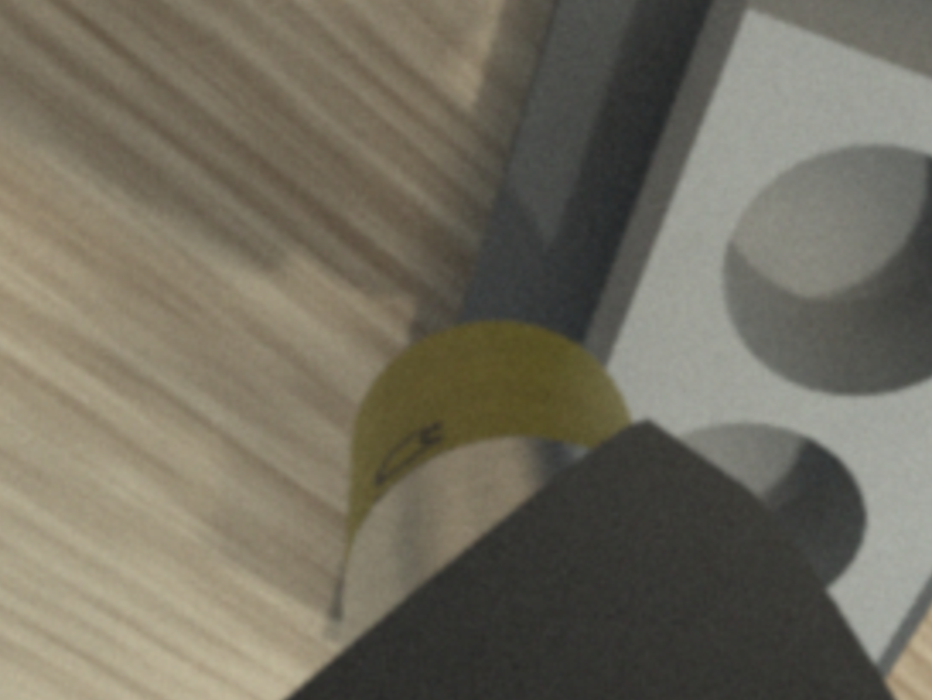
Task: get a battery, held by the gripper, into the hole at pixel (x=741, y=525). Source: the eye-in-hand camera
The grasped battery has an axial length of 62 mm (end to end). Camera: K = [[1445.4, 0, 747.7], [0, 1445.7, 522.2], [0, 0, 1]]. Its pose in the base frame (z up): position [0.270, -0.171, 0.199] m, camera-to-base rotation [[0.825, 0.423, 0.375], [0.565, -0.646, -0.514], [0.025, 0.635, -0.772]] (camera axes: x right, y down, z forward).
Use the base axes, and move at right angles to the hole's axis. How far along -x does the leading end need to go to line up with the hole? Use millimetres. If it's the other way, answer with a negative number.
-37

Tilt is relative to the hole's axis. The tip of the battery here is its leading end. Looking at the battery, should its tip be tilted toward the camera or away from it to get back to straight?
toward

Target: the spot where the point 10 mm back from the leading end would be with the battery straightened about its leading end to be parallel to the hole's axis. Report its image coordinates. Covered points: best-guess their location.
(485, 505)

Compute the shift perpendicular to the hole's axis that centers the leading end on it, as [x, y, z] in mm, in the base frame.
[36.6, -1.8, 0.0]

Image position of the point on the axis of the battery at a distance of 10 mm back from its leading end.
(501, 489)

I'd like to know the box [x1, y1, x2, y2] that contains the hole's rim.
[615, 422, 866, 616]

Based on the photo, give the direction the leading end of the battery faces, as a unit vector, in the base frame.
[-0.05, -0.28, -0.96]

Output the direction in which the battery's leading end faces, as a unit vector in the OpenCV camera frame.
[-0.22, -0.45, 0.86]

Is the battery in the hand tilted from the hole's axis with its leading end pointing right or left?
Left

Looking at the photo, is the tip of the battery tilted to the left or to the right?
To the left.

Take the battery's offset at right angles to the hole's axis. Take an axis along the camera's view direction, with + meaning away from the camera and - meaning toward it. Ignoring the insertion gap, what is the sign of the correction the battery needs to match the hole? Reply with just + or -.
+

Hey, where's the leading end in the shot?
(495, 452)

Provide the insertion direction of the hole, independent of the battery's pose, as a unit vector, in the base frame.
[0.00, 0.00, -1.00]

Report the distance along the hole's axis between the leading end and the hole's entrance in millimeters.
13 mm

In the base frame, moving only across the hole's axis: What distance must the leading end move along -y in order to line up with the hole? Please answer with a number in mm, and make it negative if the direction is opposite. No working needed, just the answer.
2

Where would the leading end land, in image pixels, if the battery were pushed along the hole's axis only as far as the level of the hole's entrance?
(506, 392)

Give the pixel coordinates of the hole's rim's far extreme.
(729, 616)
